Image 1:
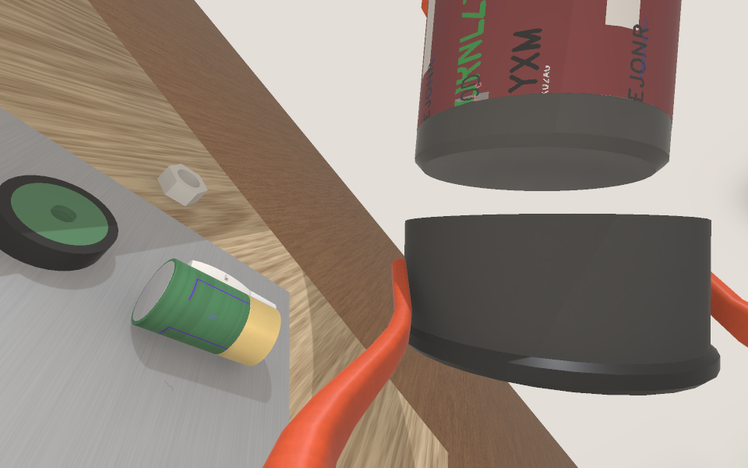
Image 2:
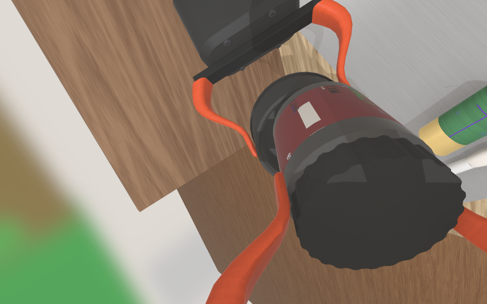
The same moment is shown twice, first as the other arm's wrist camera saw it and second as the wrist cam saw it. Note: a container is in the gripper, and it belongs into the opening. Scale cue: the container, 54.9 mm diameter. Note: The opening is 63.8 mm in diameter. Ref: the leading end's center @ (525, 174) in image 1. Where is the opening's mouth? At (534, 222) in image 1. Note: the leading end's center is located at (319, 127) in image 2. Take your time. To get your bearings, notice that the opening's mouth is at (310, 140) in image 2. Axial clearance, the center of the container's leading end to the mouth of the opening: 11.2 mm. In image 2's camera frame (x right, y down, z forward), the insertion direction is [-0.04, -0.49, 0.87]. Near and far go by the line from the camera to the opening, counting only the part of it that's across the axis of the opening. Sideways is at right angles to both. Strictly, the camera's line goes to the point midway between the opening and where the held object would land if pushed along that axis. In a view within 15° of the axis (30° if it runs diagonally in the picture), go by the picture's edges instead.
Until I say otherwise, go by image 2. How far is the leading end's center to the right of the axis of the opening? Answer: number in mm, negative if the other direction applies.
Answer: 9.1
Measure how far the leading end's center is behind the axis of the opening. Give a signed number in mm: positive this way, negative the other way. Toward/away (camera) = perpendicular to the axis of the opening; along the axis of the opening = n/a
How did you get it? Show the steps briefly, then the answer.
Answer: Image 2: leading end at (319, 127), opening at (310, 140)
Image 1: leading end at (525, 174), opening at (534, 222)
Let g be the gap along the axis, d the offset away from image 2's camera, and s the offset to the right in image 2
s ≈ 9.1 mm
In image 2 it looks -3.3 mm out along the axis: 0.53 g + 0.85 d - 0.04 s = -3.3
In image 1 it looks 11.8 mm out along the axis: 1.0 g - 0.04 d + 0.03 s = 11.8
Solving: g = 11.1 mm, d = -10.4 mm
Answer: -10.4
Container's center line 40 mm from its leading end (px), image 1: (538, 14)
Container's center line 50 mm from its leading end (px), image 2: (351, 181)
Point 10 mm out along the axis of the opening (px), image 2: (314, 147)
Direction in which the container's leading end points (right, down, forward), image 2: [0.02, -0.52, 0.85]
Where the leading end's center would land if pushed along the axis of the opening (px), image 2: (314, 120)
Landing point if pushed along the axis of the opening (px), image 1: (525, 220)
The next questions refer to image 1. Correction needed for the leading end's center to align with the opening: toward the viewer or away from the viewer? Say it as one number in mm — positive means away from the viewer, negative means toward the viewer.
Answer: 13.6
